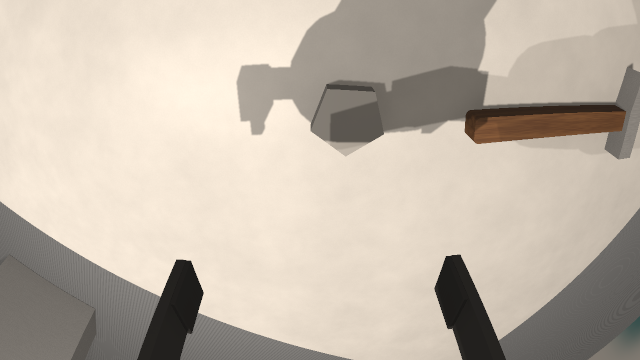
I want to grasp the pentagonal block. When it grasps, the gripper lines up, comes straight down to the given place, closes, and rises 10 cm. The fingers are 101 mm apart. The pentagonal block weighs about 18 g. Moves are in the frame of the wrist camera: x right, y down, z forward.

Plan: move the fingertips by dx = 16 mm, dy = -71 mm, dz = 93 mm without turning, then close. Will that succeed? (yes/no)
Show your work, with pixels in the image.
Open fingertips: (269, 135) and (412, 134)
Their height above the table: 3 mm
Way in: clear.
The fingers overlap it by 10 mm from their tips.
Width at the pads: 48 mm
Once gripped, the pads press on it head-on.
Weight: about 18 g
Center of mass: (347, 117), 12 mm horizontally from the middle of where it's gripped
The pads can hold that.
Answer: yes

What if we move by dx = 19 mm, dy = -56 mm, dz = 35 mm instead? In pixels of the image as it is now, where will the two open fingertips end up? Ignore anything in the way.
(257, 148) and (450, 146)

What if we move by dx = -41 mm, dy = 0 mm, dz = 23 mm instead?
(144, 257) and (339, 262)

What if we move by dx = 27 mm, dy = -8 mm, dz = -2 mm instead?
(257, 262) and (496, 250)

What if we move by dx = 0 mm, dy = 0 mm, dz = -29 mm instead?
(167, 301) and (469, 296)

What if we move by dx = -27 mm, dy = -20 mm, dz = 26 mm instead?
(166, 220) and (367, 220)

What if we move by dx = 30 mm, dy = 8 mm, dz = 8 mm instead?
(270, 293) and (488, 279)

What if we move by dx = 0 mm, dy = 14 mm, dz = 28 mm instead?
(220, 286) and (417, 282)

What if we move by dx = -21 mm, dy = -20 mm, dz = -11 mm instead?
(139, 232) and (401, 232)
